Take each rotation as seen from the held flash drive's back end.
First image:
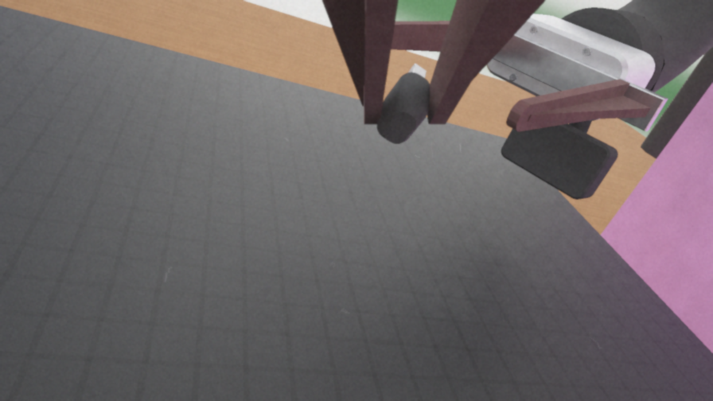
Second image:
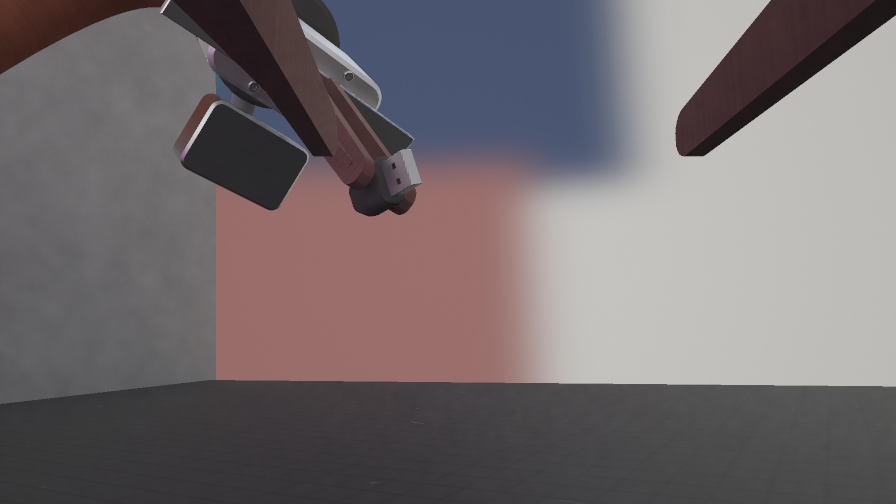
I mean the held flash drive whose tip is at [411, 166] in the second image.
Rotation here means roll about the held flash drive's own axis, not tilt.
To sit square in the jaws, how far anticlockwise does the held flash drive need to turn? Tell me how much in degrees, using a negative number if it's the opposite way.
32

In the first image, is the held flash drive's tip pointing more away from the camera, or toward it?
Away

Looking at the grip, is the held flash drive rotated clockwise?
Yes
